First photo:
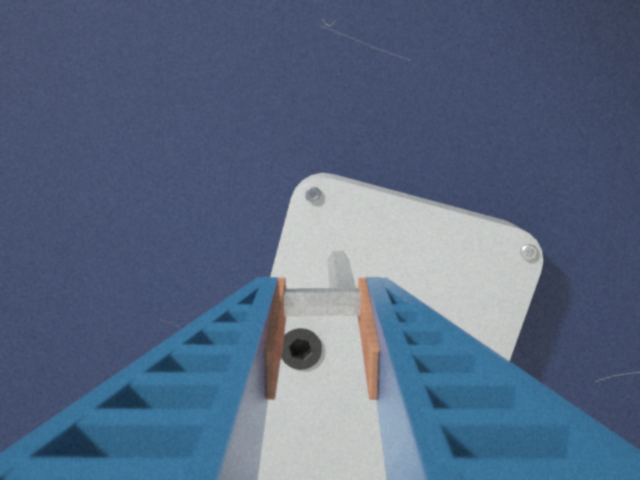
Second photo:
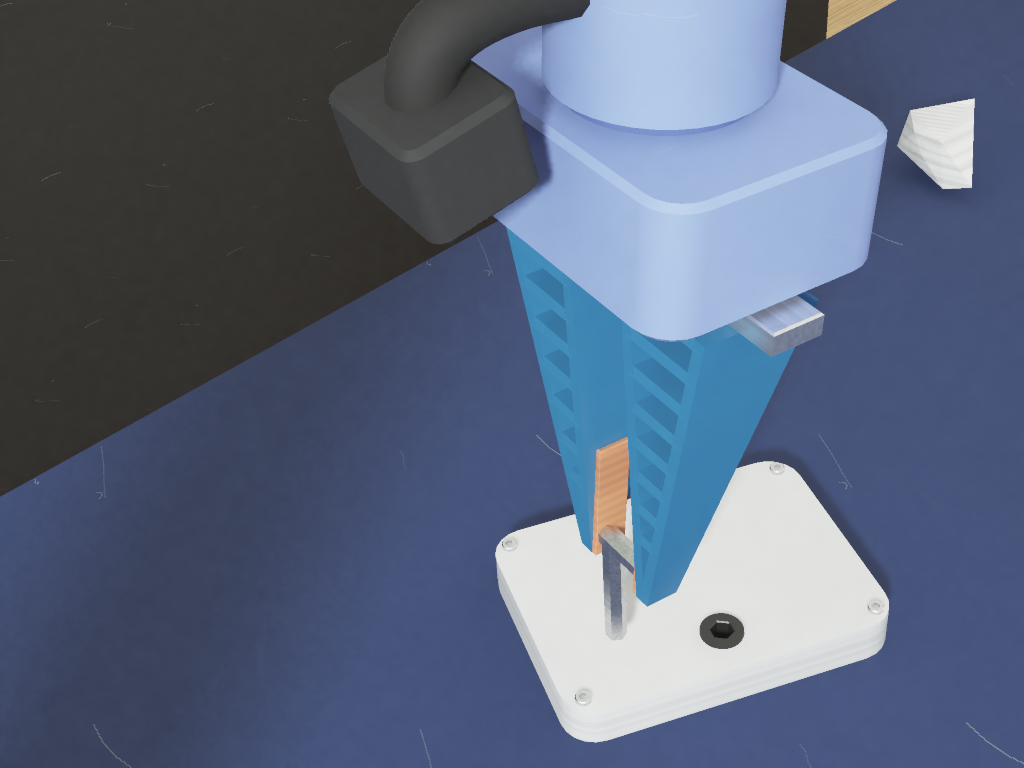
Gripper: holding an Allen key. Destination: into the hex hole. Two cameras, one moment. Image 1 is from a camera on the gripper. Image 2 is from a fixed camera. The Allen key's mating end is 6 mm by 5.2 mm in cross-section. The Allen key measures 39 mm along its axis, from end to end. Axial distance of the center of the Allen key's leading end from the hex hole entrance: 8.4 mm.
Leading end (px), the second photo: [616, 633]
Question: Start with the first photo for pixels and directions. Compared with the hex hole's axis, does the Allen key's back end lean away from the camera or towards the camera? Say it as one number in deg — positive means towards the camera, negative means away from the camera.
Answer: 0
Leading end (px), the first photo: [338, 259]
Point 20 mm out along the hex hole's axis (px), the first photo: [299, 379]
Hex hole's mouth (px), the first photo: [300, 349]
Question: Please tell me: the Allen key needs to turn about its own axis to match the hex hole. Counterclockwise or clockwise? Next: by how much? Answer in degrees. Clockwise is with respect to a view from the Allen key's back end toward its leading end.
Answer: 15° clockwise
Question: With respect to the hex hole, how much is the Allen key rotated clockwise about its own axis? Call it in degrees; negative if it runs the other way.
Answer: -15
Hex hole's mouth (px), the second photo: [721, 629]
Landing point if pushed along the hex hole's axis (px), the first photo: [336, 252]
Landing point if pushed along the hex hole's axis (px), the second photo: [616, 654]
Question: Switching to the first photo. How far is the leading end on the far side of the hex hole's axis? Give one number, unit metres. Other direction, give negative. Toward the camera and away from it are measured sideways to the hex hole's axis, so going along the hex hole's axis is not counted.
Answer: -0.0285
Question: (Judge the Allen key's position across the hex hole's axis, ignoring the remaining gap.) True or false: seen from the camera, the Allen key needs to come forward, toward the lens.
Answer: False
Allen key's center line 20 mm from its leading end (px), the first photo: [341, 280]
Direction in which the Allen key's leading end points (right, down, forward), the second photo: [0.06, 0.77, 0.63]
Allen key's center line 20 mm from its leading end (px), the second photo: [614, 583]
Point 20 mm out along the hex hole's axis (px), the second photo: [723, 579]
